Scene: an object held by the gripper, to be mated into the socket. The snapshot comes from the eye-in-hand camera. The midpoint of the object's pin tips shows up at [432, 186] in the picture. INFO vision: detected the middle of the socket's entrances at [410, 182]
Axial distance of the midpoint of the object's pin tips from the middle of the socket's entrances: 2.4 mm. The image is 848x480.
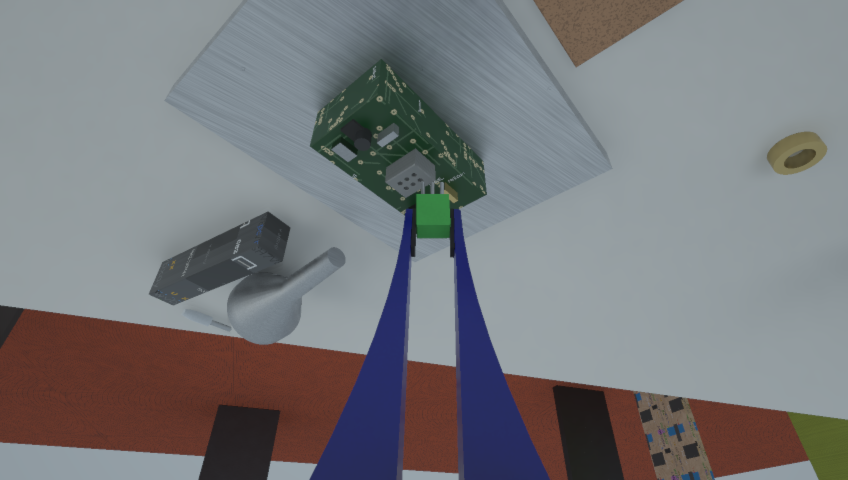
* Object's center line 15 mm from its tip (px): [433, 217]
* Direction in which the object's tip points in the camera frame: [0.00, -0.79, 0.61]
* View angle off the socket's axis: 46°
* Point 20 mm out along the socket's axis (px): [408, 223]
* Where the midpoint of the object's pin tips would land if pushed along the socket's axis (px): [432, 181]
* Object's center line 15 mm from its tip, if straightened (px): [432, 217]

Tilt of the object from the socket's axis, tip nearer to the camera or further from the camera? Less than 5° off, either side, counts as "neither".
neither

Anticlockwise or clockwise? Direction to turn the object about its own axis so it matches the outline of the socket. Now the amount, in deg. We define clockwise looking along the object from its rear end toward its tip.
40° anticlockwise

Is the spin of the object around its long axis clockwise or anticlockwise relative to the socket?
Clockwise

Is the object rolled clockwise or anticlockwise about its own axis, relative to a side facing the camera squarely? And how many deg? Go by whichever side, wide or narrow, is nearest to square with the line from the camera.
1° clockwise
